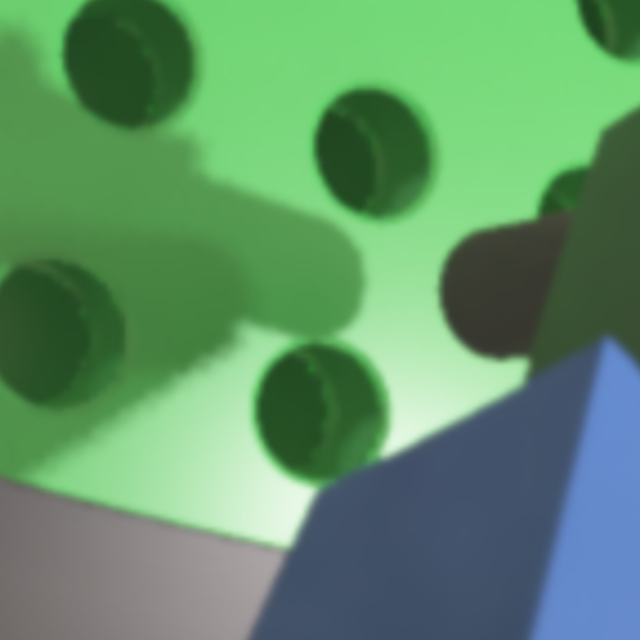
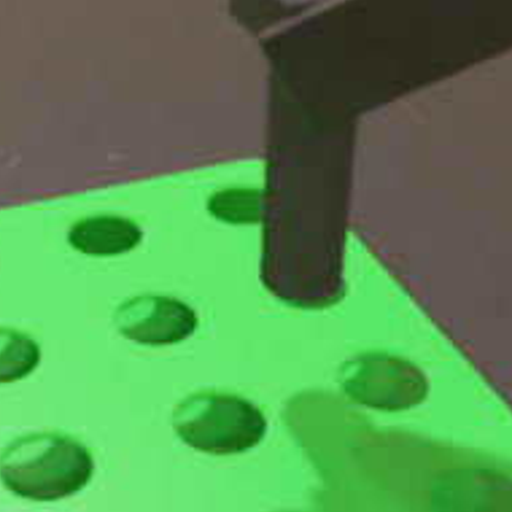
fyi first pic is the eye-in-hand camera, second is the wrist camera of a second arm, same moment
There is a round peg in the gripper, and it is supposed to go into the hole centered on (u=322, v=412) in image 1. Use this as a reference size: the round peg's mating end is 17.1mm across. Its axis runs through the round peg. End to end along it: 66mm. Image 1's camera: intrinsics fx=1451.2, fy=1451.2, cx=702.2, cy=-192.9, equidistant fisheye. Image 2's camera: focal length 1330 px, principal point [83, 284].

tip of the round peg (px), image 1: [497, 294]
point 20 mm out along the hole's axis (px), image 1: [392, 413]
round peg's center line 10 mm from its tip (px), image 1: [541, 288]
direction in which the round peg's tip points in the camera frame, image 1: [-0.64, 0.33, 0.69]
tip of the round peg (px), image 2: [300, 276]
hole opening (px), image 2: [385, 379]
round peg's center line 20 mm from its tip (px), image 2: [306, 193]
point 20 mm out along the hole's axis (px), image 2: [394, 304]
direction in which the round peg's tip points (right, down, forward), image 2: [0.04, 0.81, 0.58]
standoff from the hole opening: 26 mm
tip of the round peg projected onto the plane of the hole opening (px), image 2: [294, 374]
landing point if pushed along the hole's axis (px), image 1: [398, 305]
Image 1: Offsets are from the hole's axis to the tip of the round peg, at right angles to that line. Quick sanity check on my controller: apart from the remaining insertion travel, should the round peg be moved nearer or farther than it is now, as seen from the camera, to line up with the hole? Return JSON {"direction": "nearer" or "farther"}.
{"direction": "nearer"}
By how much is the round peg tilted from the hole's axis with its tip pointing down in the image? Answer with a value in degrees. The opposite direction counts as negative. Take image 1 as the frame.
0
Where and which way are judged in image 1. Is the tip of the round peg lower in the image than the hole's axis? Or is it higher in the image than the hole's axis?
higher
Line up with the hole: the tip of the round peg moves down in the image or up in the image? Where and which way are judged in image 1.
down
